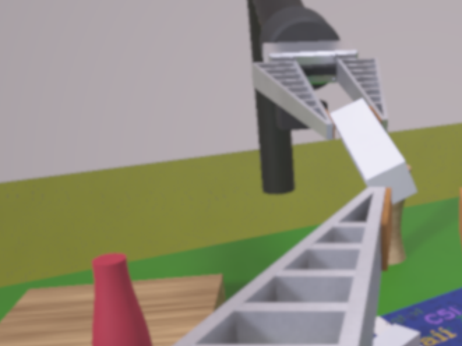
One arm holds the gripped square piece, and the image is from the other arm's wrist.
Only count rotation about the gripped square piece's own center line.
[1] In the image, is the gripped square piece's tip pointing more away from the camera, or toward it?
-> toward
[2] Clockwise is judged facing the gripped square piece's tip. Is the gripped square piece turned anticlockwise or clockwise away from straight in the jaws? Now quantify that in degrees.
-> 24° anticlockwise
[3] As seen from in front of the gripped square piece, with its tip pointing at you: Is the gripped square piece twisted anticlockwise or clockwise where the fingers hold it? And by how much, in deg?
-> 24° anticlockwise
